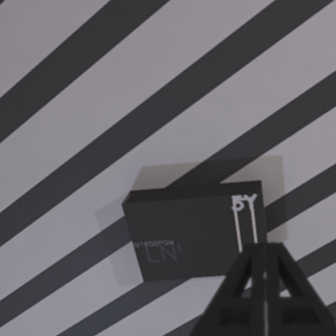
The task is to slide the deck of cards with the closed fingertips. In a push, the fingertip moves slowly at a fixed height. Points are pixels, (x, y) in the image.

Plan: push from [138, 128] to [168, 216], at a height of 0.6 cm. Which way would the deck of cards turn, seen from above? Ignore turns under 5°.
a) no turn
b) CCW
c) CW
b
